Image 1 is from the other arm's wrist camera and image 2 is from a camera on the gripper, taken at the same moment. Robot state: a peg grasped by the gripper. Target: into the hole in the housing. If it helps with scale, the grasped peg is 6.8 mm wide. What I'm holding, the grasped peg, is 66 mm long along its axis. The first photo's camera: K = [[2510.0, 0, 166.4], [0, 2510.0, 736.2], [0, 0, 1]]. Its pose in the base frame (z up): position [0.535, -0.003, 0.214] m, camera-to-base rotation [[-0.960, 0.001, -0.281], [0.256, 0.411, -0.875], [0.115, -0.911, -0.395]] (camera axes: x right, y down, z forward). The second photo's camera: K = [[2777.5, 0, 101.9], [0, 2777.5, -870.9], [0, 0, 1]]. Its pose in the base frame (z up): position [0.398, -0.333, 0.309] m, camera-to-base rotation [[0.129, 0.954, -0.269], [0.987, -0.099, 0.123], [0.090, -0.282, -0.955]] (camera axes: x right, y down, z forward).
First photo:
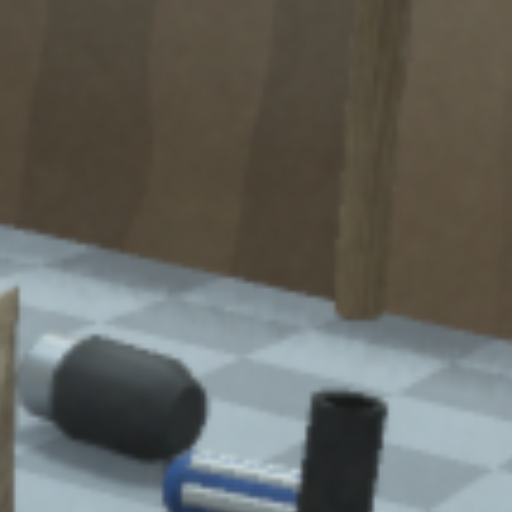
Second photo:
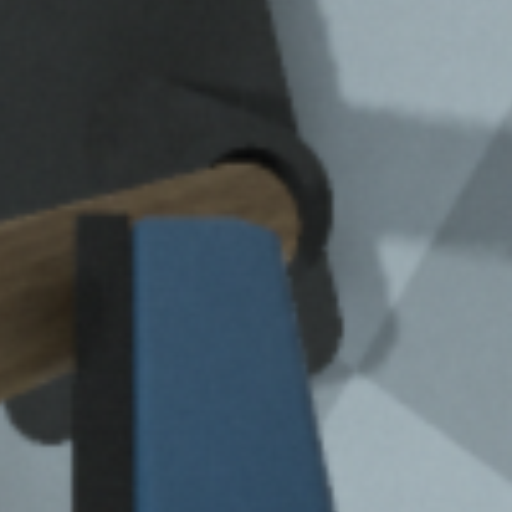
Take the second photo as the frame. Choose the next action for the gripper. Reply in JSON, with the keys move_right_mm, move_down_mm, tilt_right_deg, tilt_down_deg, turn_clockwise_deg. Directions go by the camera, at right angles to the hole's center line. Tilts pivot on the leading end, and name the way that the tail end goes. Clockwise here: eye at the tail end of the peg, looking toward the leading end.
{"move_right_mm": 1.9, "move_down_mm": 0.0, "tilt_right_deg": 21, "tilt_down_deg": 1, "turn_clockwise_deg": 0}
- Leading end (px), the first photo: (358, 318)
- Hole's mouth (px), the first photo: (349, 401)
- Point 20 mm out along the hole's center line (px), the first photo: (371, 253)
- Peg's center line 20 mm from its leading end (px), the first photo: (369, 167)
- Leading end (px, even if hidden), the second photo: (244, 224)
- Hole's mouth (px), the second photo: (251, 207)
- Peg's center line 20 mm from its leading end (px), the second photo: (155, 255)
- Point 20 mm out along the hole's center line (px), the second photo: (302, 239)
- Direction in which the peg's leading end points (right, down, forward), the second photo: [0.28, 0.28, 0.92]
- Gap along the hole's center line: 0.0108 m
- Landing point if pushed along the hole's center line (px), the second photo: (220, 207)
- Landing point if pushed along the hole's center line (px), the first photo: (346, 397)
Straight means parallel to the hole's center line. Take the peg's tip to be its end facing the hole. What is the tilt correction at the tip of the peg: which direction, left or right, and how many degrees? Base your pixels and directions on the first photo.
Left, 4°
